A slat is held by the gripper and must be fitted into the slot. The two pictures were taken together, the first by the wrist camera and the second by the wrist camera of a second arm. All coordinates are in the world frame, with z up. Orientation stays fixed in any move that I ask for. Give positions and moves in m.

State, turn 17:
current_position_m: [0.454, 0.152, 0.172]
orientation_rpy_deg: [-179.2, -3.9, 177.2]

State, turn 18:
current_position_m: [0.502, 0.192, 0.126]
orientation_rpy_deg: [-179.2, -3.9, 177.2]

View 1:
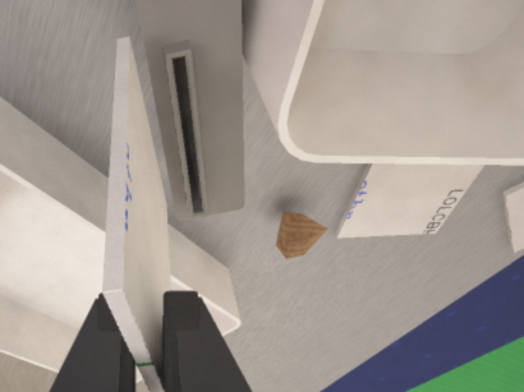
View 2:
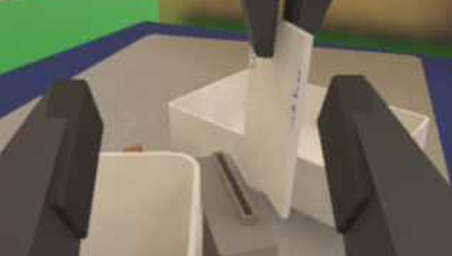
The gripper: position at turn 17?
[0.454, 0.152, 0.172]
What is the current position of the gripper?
[0.502, 0.192, 0.126]
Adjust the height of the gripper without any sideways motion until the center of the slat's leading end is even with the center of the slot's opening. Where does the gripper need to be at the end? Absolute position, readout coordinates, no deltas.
[0.502, 0.192, 0.124]
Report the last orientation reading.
[-179.2, -3.9, 177.2]
